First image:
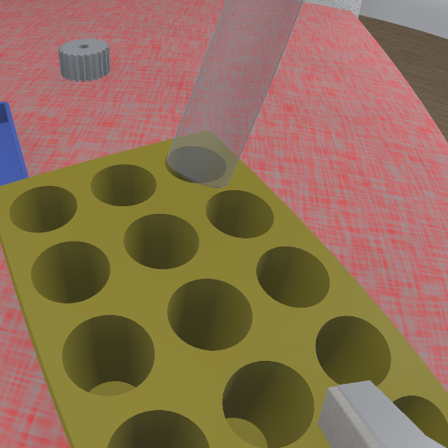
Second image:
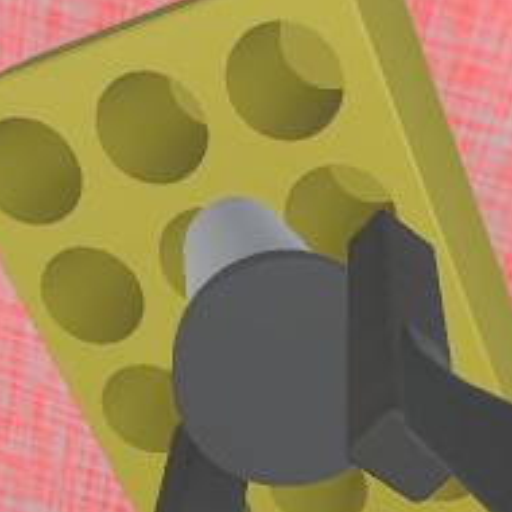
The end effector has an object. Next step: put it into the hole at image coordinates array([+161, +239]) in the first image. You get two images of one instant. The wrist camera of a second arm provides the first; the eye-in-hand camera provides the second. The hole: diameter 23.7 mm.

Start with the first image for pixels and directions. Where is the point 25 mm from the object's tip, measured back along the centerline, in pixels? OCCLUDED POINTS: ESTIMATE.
(227,97)

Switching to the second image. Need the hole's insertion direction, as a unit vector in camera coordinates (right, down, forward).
[0.14, -0.42, 0.90]

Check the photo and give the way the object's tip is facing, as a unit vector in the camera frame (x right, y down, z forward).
[-0.21, -0.18, 0.96]

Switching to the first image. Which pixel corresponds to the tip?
(196,173)

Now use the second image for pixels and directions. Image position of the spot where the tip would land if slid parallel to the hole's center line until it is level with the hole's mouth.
(260,216)

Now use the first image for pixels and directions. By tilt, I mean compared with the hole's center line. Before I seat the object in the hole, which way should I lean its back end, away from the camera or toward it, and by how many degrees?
Toward the camera, by 18.8 degrees.

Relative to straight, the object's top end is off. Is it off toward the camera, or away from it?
away

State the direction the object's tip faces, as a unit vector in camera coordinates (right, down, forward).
[-0.30, 0.83, 0.47]

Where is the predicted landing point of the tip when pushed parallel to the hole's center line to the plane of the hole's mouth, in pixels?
(191,215)

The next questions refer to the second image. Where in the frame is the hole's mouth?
(212,259)

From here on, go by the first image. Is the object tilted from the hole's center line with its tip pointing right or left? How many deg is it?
16.3 degrees left

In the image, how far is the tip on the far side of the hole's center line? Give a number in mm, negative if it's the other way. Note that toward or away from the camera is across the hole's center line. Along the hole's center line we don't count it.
12.4

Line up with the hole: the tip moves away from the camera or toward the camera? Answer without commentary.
Toward

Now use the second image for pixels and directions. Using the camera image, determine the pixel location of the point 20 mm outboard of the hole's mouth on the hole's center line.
(181,298)

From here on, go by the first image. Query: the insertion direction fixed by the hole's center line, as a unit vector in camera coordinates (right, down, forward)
[0.03, 0.70, 0.71]

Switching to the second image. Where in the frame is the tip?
(237,248)

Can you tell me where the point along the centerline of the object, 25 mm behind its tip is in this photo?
(245,267)

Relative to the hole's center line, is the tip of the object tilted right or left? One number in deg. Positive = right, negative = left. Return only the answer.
-19.7

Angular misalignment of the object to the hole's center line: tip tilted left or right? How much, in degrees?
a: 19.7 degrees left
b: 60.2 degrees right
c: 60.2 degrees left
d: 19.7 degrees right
a
